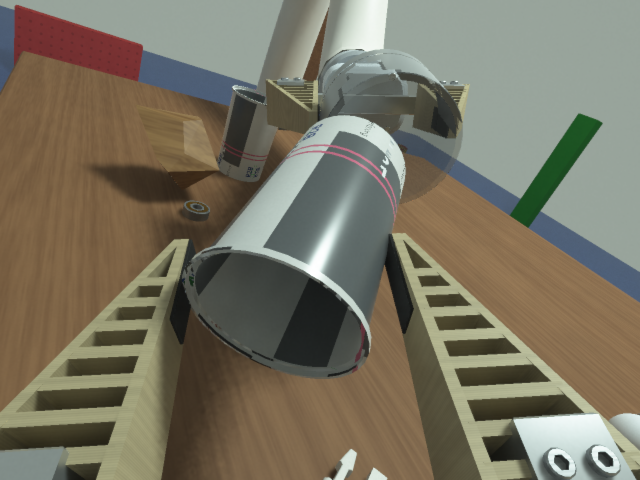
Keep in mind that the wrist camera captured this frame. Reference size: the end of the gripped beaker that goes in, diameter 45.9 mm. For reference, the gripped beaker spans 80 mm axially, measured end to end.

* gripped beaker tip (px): (349, 168)
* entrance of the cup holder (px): (391, 146)
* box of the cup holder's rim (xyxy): [327, 80, 455, 200]
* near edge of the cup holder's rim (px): (376, 84)
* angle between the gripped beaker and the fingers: 23 degrees
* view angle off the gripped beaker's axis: 36 degrees
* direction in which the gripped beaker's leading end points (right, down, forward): [0.32, -0.66, 0.68]
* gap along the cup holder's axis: 22.8 mm
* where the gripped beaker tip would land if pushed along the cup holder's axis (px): (345, 145)
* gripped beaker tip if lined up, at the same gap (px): (400, 170)
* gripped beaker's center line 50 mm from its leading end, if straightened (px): (362, 243)

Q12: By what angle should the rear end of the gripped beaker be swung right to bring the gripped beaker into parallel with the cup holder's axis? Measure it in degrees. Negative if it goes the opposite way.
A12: 21

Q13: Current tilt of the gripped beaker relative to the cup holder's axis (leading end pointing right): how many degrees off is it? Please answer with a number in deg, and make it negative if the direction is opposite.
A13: 21

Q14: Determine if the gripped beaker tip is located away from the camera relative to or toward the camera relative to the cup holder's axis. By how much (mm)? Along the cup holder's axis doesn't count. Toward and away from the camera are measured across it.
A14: toward, 7.8 mm

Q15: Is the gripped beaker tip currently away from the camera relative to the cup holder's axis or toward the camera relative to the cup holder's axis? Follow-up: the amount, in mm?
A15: toward, 7.8 mm
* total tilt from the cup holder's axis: 21 degrees
